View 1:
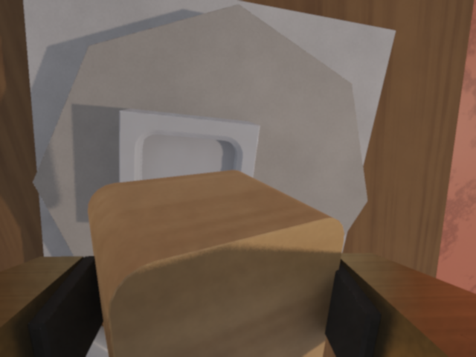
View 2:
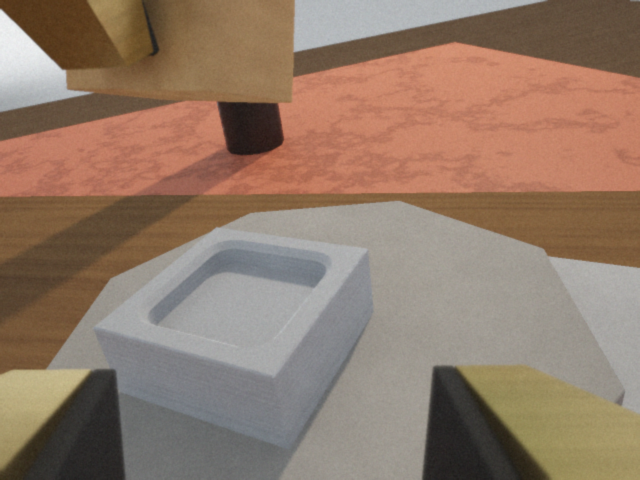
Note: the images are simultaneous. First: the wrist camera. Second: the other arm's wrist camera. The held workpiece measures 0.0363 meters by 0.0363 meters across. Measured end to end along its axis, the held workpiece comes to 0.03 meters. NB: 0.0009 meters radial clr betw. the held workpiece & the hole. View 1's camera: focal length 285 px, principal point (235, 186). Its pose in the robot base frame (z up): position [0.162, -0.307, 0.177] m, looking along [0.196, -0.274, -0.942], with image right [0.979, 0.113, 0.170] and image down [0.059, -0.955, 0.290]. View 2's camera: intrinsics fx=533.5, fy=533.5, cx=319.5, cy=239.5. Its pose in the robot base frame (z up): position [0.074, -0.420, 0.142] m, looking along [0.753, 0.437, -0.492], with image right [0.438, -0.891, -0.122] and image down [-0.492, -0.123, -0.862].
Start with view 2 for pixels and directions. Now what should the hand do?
Swing the held workpiece's tail end 13° left and 15° toward the camera, pivoting on its leading end. Roll it 5° clockwise, as seen from its tail end. Move the held workpiece 1.1 mm right and 2.3 mm away from the camera. Then guide it straight in.
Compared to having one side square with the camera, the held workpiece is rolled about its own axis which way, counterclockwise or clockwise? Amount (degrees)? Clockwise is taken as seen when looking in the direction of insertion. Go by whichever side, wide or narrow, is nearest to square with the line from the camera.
36° clockwise
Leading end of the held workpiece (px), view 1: (180, 249)
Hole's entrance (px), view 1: (188, 185)
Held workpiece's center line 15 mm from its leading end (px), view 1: (207, 286)
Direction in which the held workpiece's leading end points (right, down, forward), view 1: [-0.50, -0.30, 0.82]
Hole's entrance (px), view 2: (238, 285)
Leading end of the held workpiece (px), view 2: (187, 96)
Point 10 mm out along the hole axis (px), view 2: (230, 253)
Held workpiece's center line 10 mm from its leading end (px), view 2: (187, 47)
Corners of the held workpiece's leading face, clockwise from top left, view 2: (54, 88), (212, 91), (299, 103), (171, 100)
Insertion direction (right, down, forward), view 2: [0.12, 0.86, 0.49]
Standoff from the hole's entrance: 51.1 mm
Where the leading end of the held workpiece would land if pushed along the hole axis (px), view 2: (235, 290)
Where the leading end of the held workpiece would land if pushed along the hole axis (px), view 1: (182, 186)
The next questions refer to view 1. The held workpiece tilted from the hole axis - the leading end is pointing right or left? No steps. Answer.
Left
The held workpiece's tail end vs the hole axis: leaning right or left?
Right
